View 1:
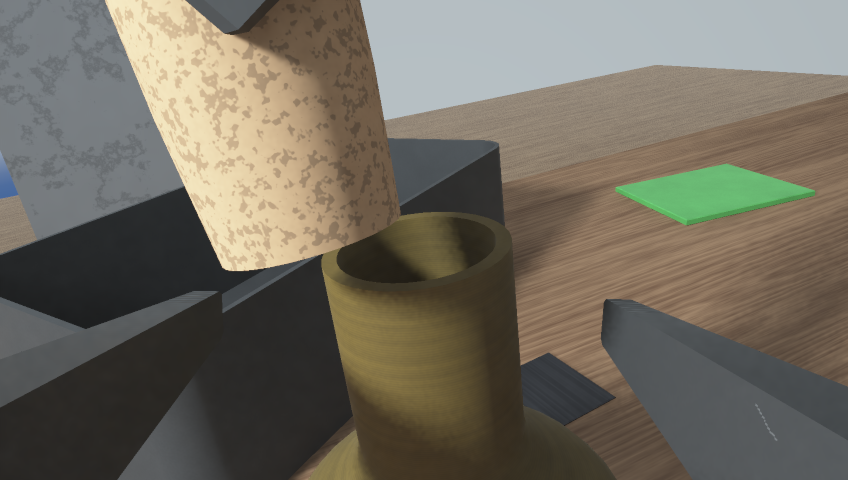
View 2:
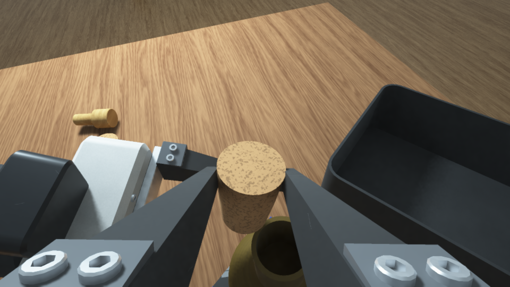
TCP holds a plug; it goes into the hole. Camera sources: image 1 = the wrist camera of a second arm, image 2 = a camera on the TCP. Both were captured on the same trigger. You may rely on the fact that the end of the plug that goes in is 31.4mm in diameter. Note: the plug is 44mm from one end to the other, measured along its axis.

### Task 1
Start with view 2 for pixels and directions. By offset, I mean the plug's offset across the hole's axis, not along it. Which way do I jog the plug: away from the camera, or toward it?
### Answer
toward
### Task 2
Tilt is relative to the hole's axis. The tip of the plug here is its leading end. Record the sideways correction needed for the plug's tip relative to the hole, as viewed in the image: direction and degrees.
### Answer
Right, 9°
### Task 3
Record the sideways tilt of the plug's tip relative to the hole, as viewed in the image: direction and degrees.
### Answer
Left, 9°
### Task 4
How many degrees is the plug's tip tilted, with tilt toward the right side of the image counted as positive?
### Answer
-9°
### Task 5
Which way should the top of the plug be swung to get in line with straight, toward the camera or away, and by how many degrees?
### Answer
Toward the camera, 6°
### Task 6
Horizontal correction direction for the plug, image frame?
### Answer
right
